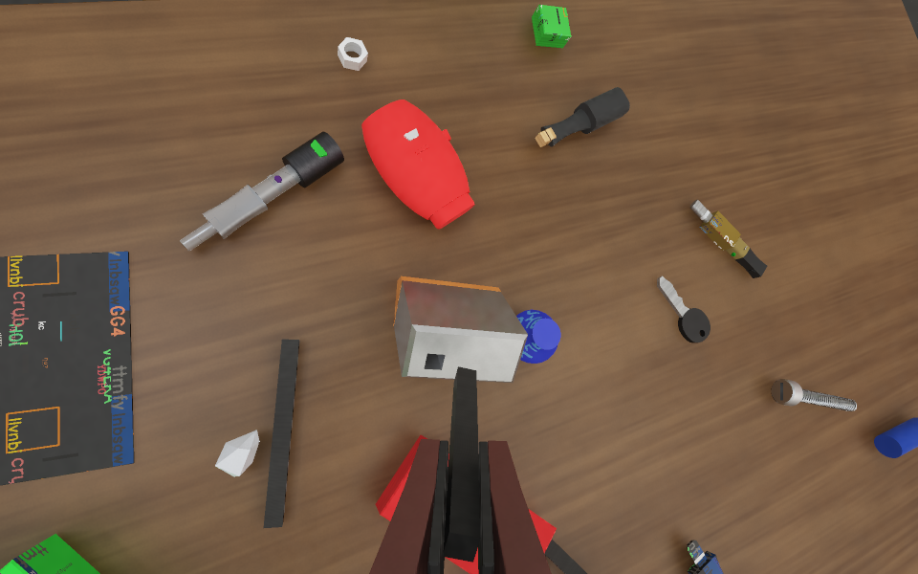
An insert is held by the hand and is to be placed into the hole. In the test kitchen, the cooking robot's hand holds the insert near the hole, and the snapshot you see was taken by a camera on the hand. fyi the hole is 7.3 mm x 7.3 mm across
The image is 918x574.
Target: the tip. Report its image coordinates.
(465, 376)

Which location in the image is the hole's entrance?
(434, 361)

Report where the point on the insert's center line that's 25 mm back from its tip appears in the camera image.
(464, 414)

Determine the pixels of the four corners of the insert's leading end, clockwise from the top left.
(458, 366), (476, 370), (472, 386), (453, 382)

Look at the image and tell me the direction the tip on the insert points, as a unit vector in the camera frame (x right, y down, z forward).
[0.01, -0.32, 0.95]

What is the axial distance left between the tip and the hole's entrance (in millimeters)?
14.2

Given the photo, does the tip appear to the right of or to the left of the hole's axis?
Right

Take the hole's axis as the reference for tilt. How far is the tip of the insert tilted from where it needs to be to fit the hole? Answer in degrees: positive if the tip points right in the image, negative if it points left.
+10°

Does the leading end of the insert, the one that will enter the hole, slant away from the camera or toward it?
away

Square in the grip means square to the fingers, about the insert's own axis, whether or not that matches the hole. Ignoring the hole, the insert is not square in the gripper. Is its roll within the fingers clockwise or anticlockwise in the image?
Clockwise

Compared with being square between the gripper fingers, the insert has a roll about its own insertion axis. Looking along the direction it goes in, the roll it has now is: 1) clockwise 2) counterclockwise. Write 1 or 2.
1
